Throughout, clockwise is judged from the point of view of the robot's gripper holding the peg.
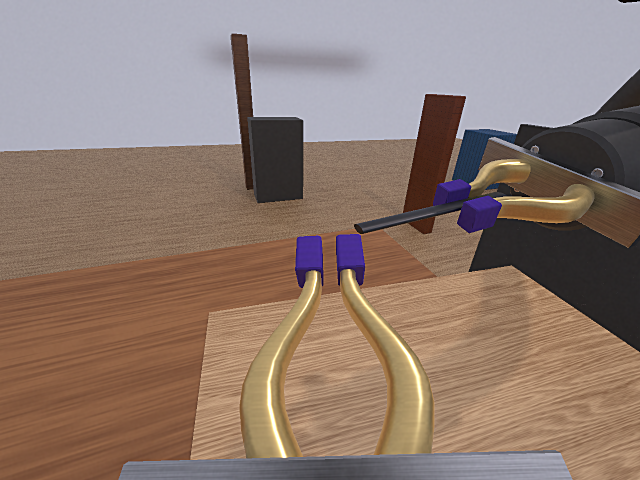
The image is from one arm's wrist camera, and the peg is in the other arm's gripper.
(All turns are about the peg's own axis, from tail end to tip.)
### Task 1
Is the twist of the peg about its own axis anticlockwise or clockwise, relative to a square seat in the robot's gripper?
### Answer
clockwise
